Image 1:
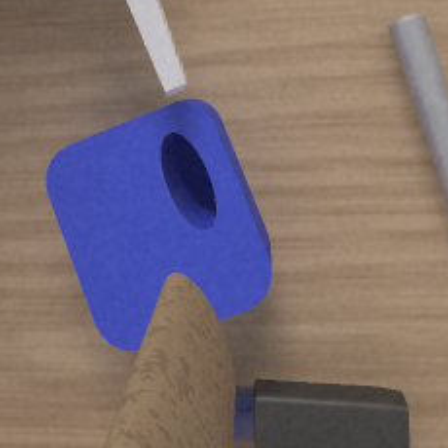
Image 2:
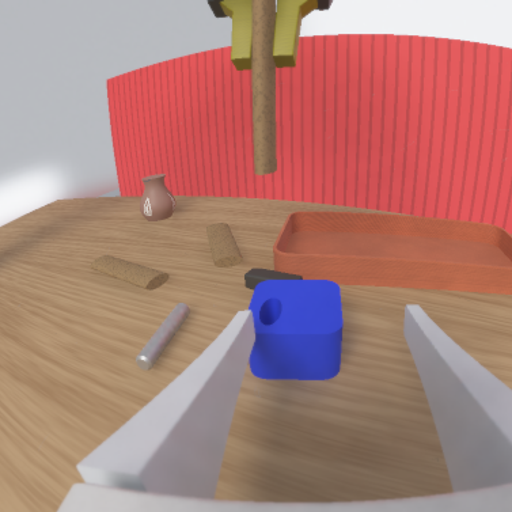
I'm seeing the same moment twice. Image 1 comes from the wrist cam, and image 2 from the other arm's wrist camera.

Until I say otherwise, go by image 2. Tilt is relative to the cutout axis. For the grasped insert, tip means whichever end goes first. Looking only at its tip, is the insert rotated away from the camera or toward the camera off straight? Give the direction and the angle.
Toward the camera, 2°
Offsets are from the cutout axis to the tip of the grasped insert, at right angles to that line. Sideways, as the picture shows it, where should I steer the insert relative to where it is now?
Further left
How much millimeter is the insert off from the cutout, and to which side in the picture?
1.8 mm to the right
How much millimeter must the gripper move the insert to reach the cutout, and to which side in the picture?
1.8 mm to the left
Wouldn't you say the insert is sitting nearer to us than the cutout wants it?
No
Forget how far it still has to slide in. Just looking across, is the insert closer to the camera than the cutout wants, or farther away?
farther away
